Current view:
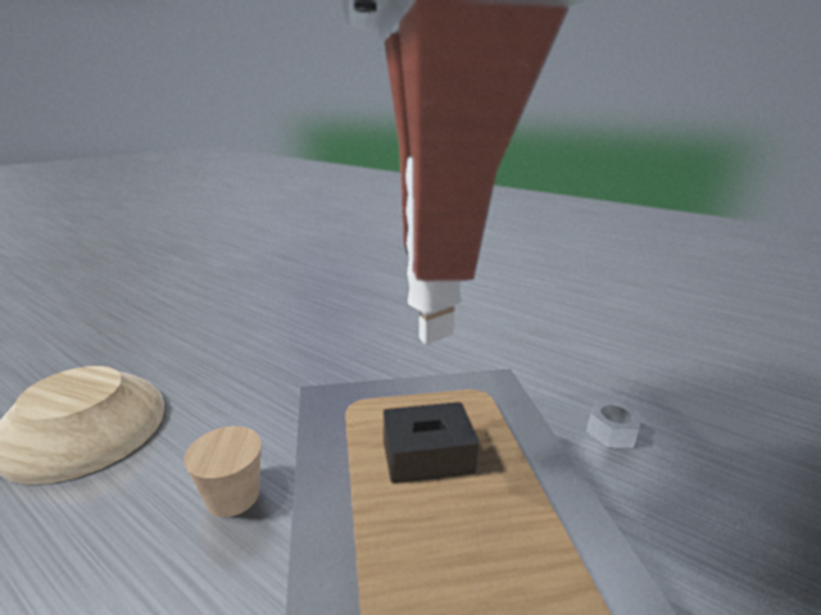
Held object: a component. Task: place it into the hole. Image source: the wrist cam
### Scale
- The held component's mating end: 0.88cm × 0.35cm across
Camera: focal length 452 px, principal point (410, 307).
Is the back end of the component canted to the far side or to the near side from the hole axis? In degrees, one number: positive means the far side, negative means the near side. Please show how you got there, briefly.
If it were straight, the component would be seen about 60° from end-on
It's seen about 61° from end-on
Its back end leans 61 - 60 = 1° to the far side, so its lower end points to the near side
So: 1
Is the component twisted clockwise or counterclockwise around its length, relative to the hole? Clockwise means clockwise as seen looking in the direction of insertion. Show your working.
Across its lower end, its midline runs from (420, 342) to (448, 332)
Matched to the hole, that would run from (417, 339) to (452, 335)
So it's rolled about 26° counterclockwise
So: Counterclockwise
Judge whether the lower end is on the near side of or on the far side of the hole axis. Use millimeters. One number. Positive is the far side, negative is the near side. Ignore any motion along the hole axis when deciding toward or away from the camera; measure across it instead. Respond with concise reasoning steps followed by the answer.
Lower end at (435, 337), hole at (429, 425)
Gap along the axis ≈ 27.8 mm
Pushed straight in, it lands at (430, 427)
Its miss has a component of 1.6 px to the near side
Scale that way ≈ 2.48 px/mm
Offset = 1.6 / 2.48 = 0.6 mm
So: -0.6
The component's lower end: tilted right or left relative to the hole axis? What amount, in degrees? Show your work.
Lower end at (435, 337)
10 mm back along its center line: (435, 299)
If it were straight, that would be at (437, 300)
The difference has a component of 1.4 px left
At about 4.3 px/mm, that's 1.4 / 4.3 = 0.3 mm
Its back end leans asin(0.3 / 10) = 2° that way, so its lower end points right
So: Right, 2°
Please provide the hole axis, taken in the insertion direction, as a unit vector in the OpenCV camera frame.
[-0.02, 0.90, 0.44]
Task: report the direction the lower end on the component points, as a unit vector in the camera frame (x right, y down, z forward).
[0.01, 0.91, 0.42]
